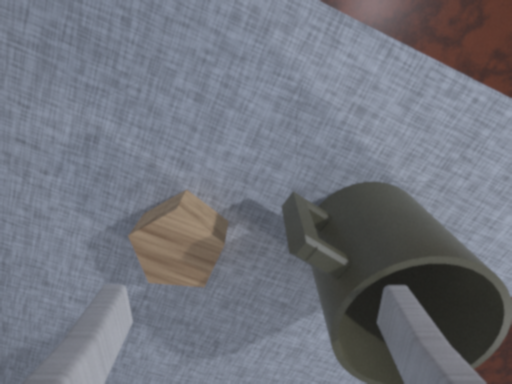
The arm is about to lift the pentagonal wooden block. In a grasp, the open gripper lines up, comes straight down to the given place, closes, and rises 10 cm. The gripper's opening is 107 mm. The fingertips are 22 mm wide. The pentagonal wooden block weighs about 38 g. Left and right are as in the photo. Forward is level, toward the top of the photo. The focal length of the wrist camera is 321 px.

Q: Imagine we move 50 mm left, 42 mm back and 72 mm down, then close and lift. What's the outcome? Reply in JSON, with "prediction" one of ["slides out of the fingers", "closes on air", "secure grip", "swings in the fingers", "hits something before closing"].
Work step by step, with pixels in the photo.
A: Open fingertips: (104, 276) and (261, 277)
Their height above the table: 16 mm
Way in: clear.
The fingers overlap it by 13 mm from their tips.
Width at the pads: 39 mm
Once gripped, the pads press on it about 20° from head-on.
Weight: about 38 g
Center of mass: (181, 240), 23 mm horizontally from the middle of where it's gripped
The pads can hold that.
Answer: {"prediction": "secure grip"}
